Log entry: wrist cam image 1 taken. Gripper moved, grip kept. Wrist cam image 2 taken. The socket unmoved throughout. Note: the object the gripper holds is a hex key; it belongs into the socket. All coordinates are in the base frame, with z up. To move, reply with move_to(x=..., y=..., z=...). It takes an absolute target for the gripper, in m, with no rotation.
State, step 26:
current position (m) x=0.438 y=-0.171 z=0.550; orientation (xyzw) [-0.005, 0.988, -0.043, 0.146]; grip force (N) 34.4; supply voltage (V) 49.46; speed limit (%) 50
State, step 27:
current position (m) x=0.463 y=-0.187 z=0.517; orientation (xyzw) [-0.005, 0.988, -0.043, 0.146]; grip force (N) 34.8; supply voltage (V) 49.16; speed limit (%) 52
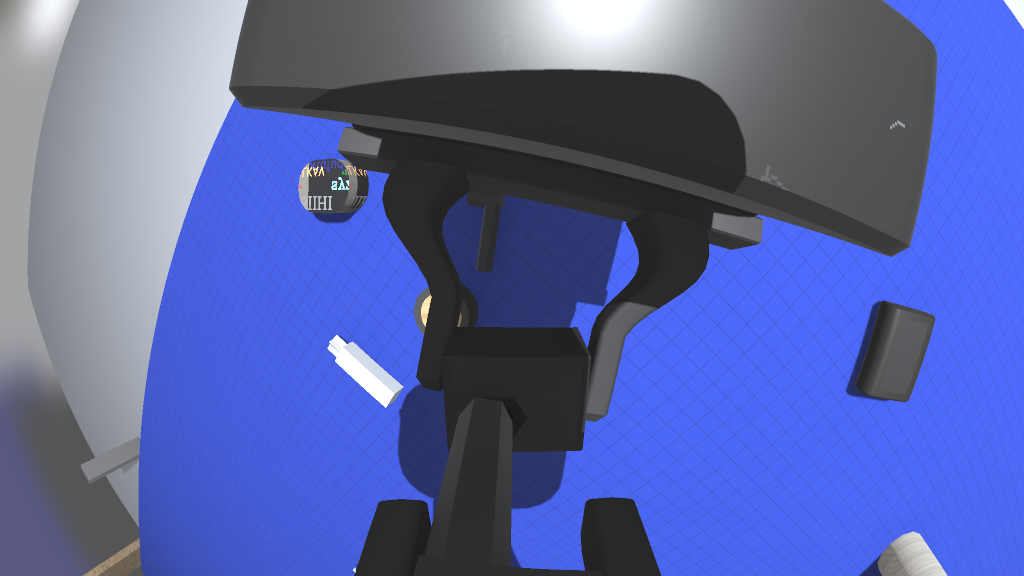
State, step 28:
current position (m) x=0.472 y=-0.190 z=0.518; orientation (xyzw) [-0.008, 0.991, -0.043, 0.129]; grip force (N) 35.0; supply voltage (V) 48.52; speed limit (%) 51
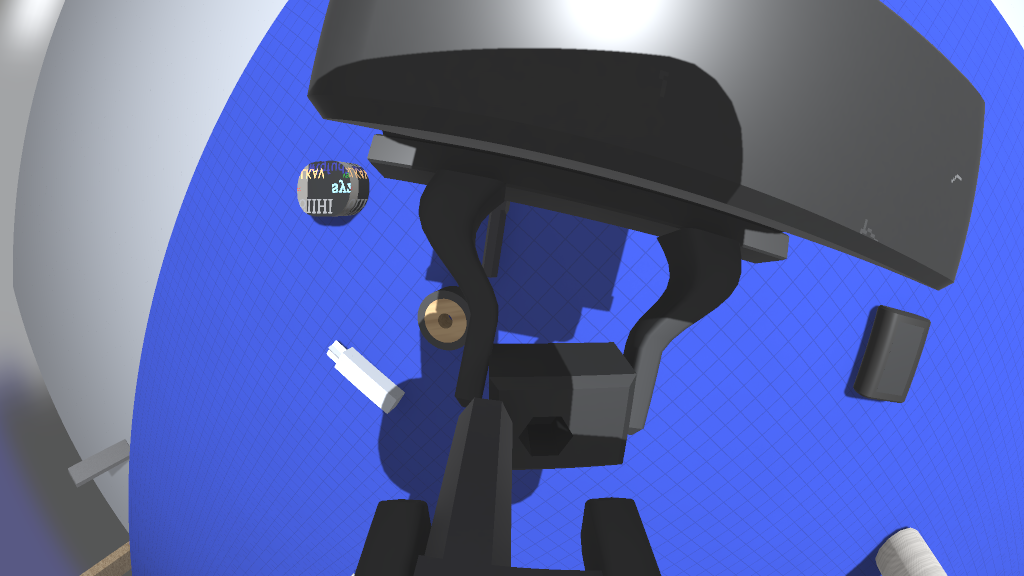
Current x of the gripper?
0.472
